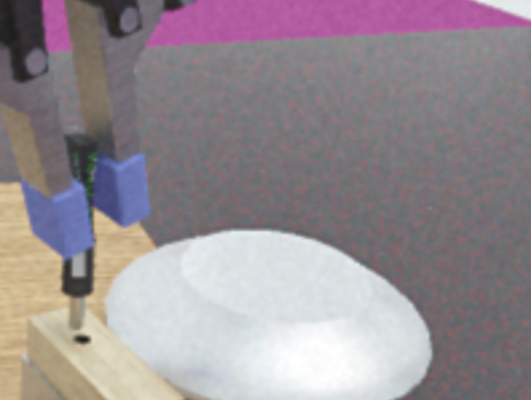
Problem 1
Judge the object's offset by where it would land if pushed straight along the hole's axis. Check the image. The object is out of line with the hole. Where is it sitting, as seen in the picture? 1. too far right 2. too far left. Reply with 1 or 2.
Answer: 2

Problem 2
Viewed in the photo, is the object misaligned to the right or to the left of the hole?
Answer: Left

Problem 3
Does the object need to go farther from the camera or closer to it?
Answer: Closer to the camera, by 2.6 mm.

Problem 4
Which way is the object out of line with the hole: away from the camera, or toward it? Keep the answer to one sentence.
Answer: It is out of line away from the camera.
